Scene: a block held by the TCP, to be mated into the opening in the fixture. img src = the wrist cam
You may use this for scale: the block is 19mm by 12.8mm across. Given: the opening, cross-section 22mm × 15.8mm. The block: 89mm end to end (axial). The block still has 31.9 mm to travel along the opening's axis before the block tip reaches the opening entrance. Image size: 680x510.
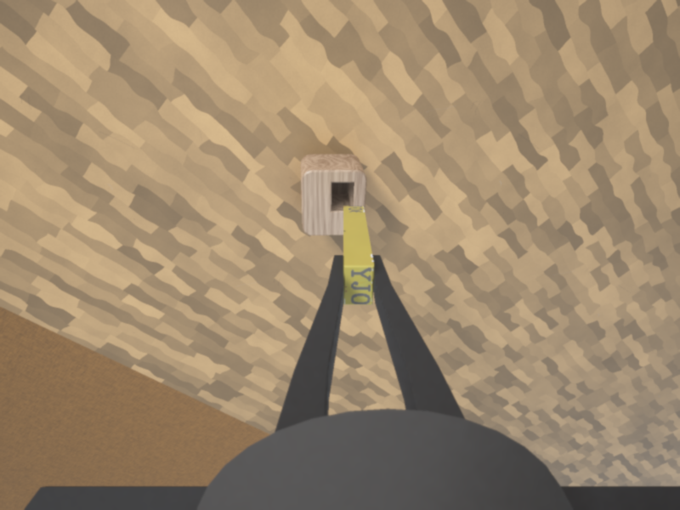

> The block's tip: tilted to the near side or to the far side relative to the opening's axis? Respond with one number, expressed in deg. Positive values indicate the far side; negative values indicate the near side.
10
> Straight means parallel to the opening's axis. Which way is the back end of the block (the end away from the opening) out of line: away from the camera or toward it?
Toward it
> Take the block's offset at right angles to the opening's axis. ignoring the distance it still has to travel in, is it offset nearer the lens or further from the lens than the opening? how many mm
further from the lens, 2.5 mm
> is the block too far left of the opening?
no
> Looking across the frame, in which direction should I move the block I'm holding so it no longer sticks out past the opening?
To the left.
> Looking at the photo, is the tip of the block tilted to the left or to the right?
To the right.
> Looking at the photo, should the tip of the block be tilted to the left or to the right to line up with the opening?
To the left.
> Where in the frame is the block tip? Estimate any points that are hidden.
(353, 220)
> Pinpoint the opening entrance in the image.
(342, 197)
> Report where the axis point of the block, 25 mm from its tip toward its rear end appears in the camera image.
(354, 234)
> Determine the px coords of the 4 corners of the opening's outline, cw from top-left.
(331, 182), (354, 182), (353, 211), (331, 211)
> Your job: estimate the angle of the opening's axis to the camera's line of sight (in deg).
25
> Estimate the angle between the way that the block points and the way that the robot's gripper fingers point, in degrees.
0
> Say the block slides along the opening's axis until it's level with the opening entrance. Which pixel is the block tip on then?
(347, 199)
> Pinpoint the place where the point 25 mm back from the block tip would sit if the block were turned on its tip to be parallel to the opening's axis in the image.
(358, 240)
